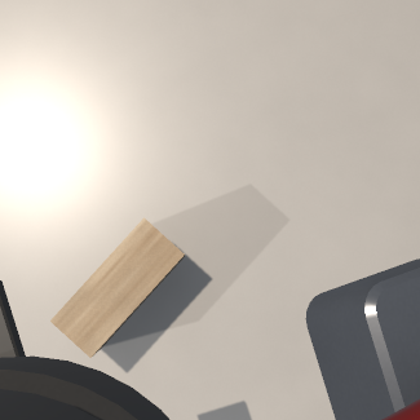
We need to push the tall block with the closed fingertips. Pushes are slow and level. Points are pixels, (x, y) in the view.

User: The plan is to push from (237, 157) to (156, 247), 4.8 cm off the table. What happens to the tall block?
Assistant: It slides along with almost no turn.
